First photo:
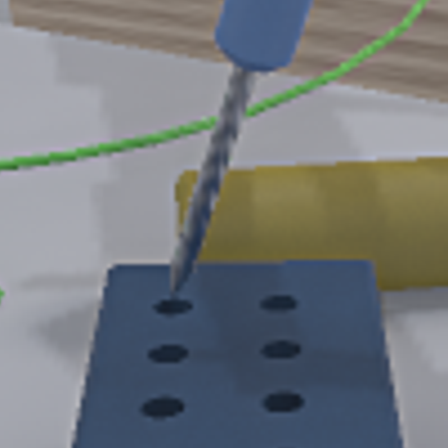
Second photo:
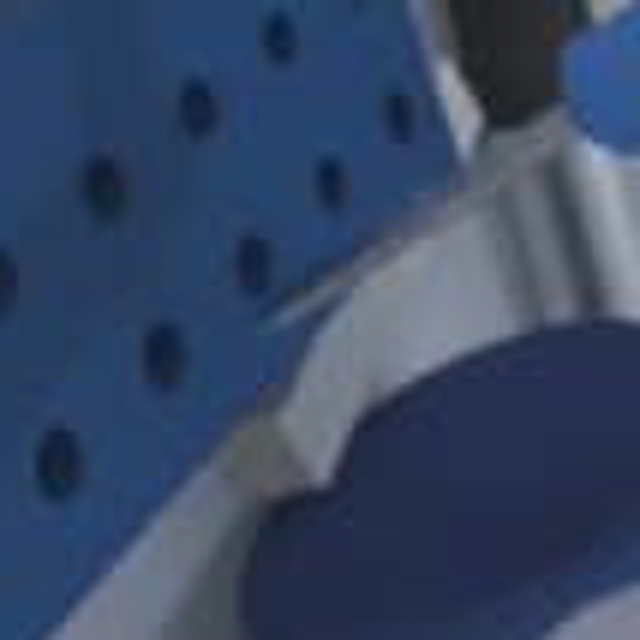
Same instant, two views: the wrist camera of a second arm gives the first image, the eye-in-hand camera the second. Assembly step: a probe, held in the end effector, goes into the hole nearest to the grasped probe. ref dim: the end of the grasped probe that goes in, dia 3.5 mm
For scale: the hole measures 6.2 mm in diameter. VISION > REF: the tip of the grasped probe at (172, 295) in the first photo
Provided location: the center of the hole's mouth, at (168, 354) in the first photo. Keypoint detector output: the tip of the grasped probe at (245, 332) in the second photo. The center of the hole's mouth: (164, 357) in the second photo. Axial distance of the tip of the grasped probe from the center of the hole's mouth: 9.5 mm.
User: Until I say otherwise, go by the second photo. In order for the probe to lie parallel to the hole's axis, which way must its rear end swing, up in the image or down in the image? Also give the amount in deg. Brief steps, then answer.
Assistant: Tip at (245, 332)
30 mm back along its center line: (502, 165)
If it were straight, that would be at (541, 275)
The difference has a component of 115.8 px up in the image
At about 12.03 px/mm, that's 115.8 / 12.03 = 9.6 mm
Its rear end leans asin(9.6 / 30) = 19° that way, so its tip points down in the image
So: 19 degrees down
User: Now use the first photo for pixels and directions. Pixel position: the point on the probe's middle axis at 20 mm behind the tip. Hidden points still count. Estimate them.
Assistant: (210, 180)
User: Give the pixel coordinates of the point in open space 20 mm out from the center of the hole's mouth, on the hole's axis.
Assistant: (161, 231)
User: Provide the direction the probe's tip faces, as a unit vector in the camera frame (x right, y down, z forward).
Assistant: [-0.38, 0.84, 0.40]
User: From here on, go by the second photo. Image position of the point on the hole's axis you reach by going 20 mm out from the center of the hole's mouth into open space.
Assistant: (353, 321)
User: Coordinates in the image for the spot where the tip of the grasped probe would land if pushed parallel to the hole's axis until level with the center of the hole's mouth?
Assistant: (157, 349)
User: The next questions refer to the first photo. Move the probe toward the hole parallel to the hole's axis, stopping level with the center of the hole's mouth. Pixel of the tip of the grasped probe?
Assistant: (176, 352)
